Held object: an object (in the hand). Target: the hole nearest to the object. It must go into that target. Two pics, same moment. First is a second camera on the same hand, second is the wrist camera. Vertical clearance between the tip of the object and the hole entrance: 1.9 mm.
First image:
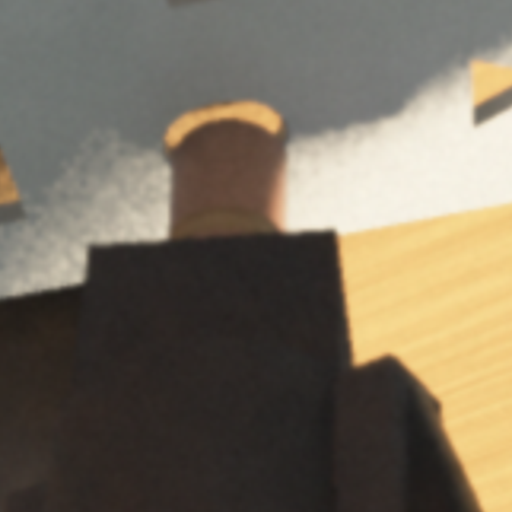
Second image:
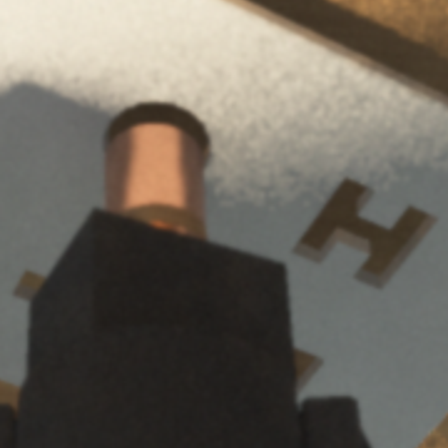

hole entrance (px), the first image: [225, 142]

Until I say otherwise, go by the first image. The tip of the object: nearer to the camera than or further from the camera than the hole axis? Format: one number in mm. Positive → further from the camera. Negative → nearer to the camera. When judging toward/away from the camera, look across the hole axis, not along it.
-0.2

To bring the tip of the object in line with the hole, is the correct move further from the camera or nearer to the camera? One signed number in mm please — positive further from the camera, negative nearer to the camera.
0.2
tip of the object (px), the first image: [230, 157]
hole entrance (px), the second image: [157, 146]
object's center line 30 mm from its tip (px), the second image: [158, 399]
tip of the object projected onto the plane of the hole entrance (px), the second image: [154, 146]

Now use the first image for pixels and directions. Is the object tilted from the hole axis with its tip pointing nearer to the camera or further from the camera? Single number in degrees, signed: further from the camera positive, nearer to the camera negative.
8

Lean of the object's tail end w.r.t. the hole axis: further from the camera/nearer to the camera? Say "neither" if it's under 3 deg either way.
nearer
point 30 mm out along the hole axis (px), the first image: [276, 436]
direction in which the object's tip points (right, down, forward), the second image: [-0.04, -0.80, 0.59]

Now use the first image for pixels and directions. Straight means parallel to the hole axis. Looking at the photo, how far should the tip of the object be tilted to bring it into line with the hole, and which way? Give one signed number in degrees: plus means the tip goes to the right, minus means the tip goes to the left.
-9°

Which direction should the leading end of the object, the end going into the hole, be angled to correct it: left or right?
left
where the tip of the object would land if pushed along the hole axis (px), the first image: [228, 141]
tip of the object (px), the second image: [153, 156]
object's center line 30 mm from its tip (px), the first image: [219, 432]
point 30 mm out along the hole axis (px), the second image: [138, 342]
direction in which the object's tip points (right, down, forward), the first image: [0.03, -0.72, 0.69]
